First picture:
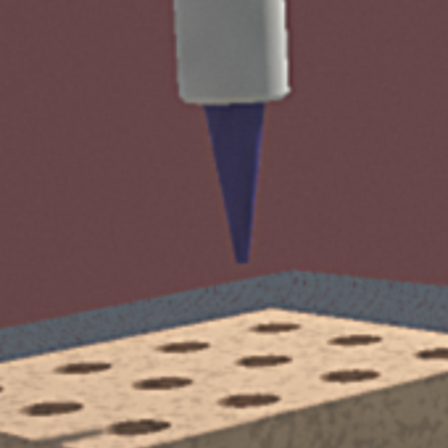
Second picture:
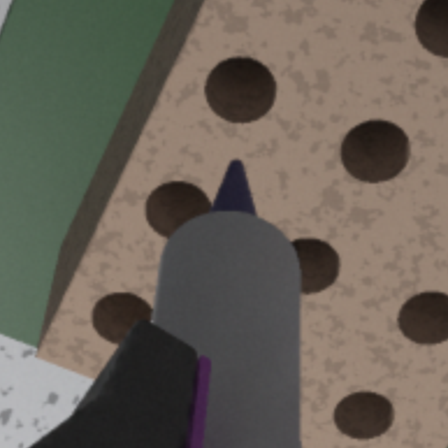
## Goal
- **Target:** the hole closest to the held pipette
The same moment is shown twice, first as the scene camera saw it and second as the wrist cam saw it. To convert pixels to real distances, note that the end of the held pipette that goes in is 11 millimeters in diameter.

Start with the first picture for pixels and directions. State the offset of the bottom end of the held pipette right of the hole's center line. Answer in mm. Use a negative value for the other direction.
0
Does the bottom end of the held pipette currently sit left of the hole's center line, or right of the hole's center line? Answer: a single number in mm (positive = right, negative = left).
0
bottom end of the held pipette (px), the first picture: (242, 262)
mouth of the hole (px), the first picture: (248, 400)
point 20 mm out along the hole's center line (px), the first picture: (242, 289)
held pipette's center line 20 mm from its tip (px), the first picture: (236, 149)
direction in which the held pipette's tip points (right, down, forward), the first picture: [0.03, 0.99, 0.16]
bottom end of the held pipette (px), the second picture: (236, 165)
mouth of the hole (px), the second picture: (240, 90)
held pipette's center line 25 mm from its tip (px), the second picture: (230, 254)
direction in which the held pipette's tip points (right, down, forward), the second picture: [0.03, -0.63, 0.77]
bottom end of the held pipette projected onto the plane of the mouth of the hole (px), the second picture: (240, 91)
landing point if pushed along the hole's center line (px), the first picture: (249, 400)
